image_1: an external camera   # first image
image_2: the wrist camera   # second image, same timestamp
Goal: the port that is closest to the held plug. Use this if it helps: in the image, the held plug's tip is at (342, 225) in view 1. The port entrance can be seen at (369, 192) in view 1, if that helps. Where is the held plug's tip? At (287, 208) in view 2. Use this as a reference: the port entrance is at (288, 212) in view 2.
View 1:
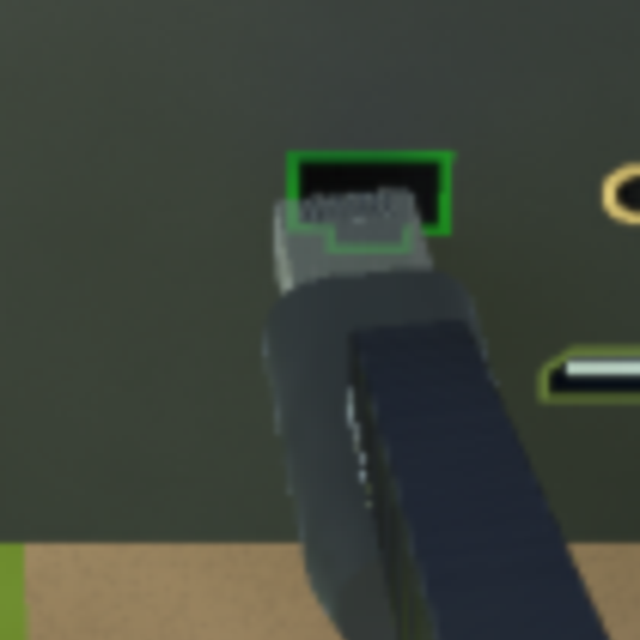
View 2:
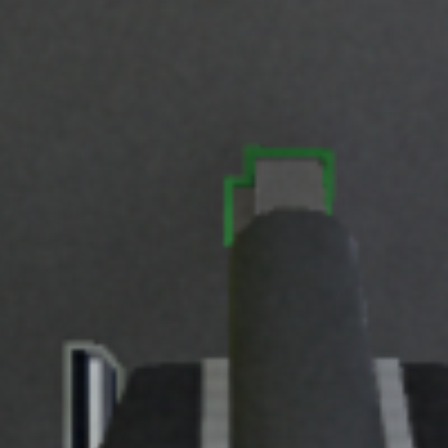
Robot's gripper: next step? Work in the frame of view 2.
Tilt the held plug's tail end 6° left and 9° closer to the camera, pivoting on its tip. Move the held plug 2.1 mm farther from the camera. Then guide it straight in.
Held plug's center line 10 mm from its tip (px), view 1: (359, 293)
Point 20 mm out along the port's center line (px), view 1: (363, 346)
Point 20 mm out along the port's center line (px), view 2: (277, 285)
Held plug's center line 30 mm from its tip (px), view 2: (299, 381)
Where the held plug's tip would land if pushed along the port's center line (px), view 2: (289, 193)
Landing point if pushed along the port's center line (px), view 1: (344, 191)
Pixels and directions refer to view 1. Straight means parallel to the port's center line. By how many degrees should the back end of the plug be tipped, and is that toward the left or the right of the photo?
9°, toward the left.
